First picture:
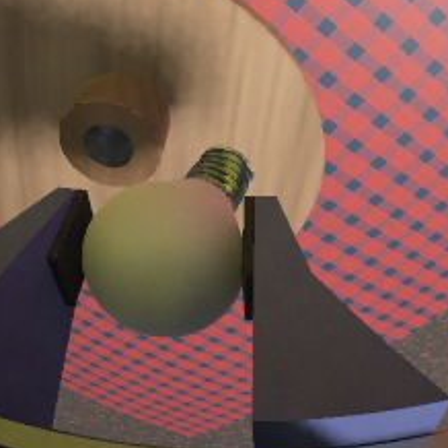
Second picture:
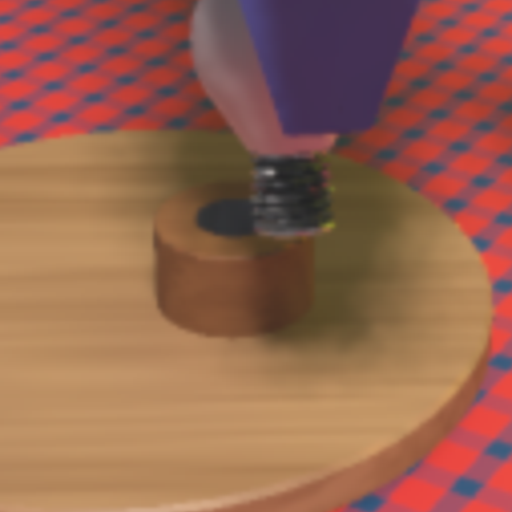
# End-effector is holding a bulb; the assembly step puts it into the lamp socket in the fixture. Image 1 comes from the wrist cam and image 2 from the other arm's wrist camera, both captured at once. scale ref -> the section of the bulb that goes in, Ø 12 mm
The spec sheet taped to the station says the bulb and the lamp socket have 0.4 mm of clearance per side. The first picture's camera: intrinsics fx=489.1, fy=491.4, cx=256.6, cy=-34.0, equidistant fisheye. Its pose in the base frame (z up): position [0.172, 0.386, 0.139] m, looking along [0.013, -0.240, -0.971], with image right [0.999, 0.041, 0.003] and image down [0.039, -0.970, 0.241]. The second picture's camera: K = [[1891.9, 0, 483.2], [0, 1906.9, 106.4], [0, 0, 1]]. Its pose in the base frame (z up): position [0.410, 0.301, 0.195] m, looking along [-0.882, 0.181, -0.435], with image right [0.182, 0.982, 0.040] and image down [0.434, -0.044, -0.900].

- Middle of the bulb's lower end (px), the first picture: x=227, y=168
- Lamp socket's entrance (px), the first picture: x=108, y=146
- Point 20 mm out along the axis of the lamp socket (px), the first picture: x=84, y=199
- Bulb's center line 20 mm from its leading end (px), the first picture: x=184, y=231
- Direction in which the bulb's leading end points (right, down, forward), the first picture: [0.33, -0.23, 0.91]
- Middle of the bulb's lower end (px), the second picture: x=294, y=229
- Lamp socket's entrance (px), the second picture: x=234, y=217
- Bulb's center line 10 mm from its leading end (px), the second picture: x=290, y=161
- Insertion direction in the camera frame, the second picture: [-0.04, 0.90, 0.43]
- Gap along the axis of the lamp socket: 13.9 mm
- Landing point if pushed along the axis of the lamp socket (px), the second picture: x=295, y=311
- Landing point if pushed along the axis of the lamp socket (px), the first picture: x=230, y=131

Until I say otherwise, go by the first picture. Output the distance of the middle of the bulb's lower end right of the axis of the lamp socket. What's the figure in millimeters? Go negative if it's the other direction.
26.7

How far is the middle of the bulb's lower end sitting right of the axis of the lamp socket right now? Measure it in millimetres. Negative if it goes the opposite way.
26.7

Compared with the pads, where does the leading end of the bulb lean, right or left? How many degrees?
Right, 19.4°

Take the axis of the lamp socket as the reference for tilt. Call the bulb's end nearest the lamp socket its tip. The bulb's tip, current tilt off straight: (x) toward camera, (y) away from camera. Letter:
x

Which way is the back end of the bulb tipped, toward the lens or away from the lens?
Away from the lens

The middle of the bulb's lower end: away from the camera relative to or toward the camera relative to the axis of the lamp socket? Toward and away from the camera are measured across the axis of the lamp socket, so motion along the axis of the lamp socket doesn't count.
Toward

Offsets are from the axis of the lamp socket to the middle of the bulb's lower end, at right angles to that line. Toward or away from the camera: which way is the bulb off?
Toward the camera

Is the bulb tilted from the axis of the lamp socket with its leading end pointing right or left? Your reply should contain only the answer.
Right

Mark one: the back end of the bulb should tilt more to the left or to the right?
right
